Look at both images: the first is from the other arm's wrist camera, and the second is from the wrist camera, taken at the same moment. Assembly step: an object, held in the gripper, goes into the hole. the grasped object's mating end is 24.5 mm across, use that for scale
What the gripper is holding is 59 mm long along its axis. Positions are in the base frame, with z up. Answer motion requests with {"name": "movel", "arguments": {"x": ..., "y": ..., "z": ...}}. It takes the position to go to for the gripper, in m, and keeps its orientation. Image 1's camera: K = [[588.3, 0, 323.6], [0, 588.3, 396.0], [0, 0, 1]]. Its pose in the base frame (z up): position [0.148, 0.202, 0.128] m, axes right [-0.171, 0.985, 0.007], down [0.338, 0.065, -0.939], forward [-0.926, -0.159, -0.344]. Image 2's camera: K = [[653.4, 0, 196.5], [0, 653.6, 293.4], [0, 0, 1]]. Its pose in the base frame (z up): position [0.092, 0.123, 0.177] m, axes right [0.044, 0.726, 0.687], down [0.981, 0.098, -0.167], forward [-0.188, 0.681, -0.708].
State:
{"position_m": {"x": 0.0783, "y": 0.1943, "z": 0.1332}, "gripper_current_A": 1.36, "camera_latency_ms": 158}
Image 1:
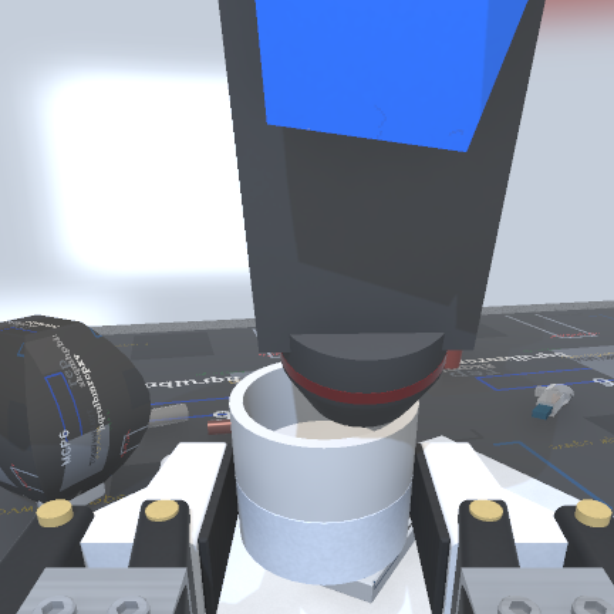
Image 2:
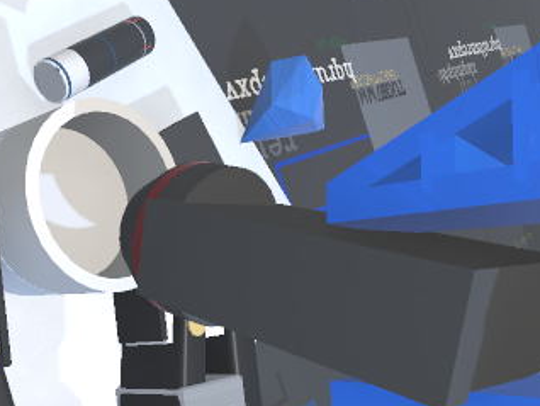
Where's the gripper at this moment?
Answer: {"x": 0.0783, "y": 0.1943, "z": 0.1332}
